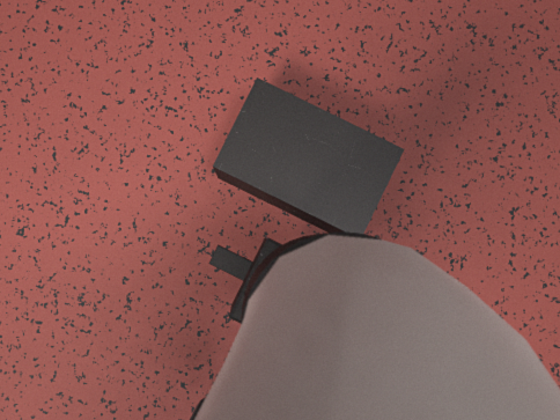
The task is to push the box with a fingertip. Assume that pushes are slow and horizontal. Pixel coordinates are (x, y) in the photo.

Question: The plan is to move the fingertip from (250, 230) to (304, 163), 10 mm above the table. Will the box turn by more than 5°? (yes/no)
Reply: no
